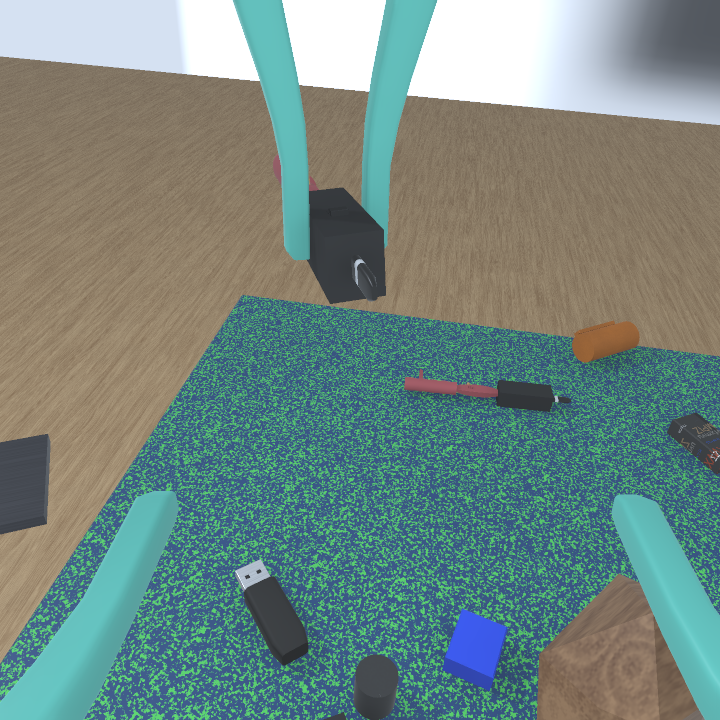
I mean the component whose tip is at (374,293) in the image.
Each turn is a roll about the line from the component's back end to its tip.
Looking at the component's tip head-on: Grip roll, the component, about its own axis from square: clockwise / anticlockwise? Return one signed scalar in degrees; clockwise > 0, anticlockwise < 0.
-4
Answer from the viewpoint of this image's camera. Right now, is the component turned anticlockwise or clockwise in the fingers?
anticlockwise
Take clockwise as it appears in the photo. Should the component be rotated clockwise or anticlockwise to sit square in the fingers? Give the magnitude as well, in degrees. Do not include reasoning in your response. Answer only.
4 degrees clockwise
